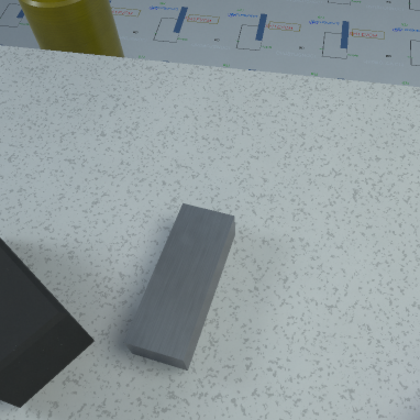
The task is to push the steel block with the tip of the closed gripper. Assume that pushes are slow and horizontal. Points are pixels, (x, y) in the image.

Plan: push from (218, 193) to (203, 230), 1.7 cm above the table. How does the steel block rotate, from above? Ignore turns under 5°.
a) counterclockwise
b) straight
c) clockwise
b
